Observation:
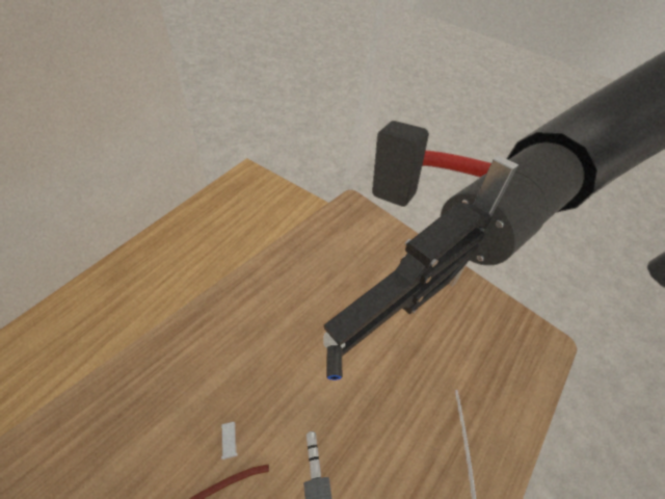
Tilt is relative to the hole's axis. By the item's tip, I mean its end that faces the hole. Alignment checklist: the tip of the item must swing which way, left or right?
right
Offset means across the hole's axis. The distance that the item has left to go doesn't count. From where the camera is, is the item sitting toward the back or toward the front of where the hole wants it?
front
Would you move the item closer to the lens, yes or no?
No
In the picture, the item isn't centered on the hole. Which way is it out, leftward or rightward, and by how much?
Leftward, 9 mm
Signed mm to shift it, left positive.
-9 mm
